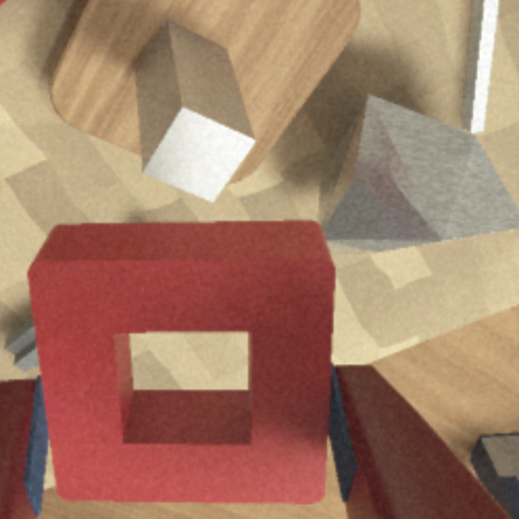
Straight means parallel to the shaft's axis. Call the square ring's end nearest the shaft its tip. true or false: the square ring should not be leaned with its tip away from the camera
true
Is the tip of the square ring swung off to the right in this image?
Yes.
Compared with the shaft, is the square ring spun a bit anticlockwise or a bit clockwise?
anticlockwise
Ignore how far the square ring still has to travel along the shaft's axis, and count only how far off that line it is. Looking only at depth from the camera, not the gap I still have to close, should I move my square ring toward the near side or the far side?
Toward the near side.
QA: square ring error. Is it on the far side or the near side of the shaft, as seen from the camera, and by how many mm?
Far side, 8.2 mm
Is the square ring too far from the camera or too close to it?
Too far from the camera, by 8.2 mm.
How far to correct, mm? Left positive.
-6.4 mm
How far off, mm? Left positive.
6.4 mm
